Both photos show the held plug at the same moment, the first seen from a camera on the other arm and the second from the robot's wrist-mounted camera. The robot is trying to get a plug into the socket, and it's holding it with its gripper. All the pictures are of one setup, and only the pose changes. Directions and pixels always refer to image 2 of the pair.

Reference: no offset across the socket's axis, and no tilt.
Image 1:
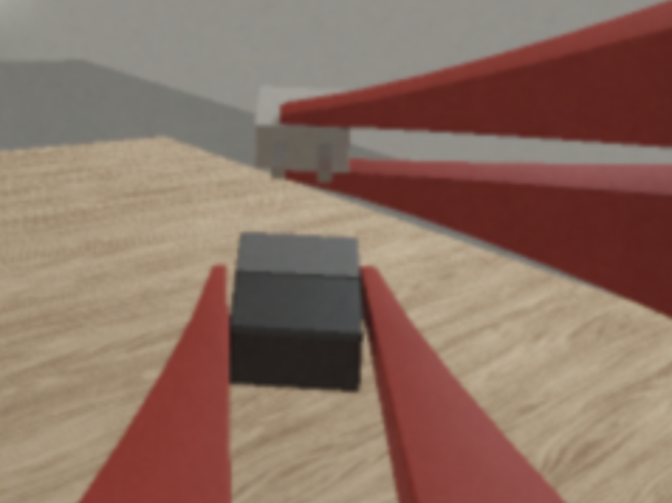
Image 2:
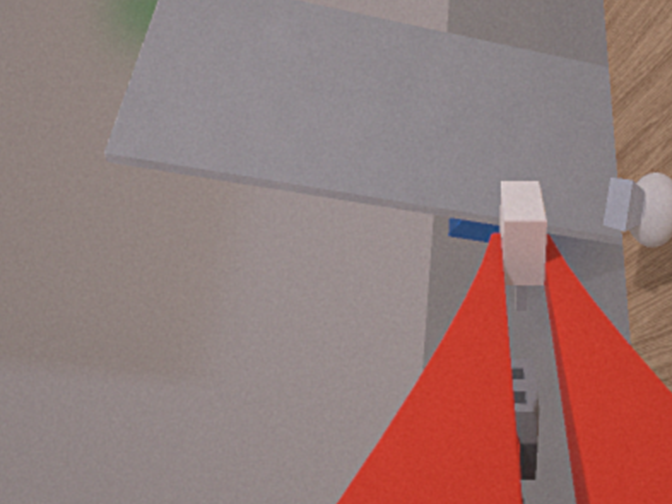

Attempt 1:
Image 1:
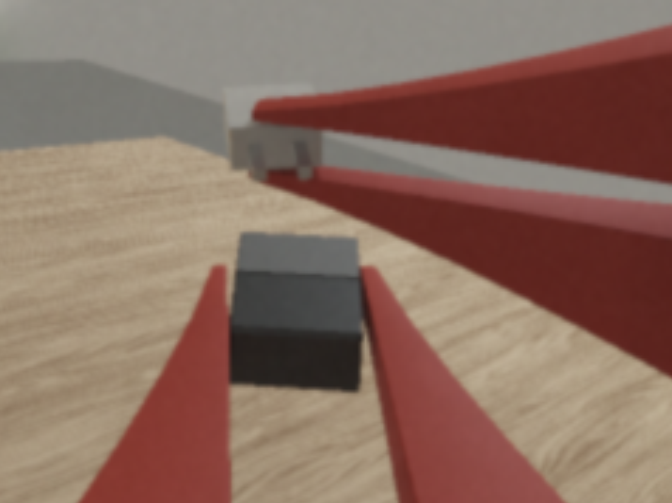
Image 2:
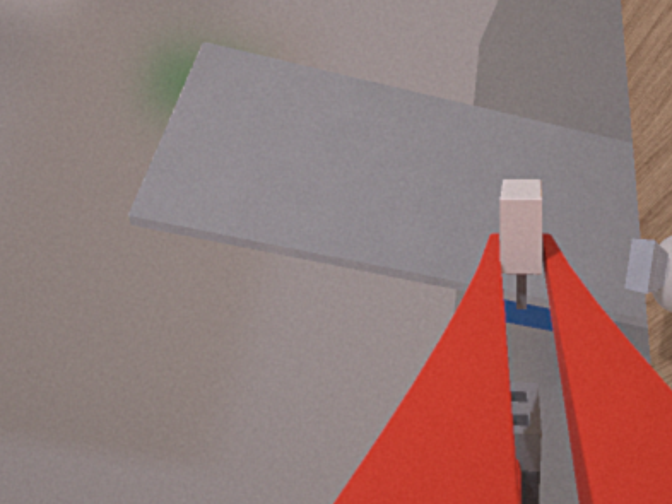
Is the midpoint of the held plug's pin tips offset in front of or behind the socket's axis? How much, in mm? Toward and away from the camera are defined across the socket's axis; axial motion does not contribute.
3.2 mm behind
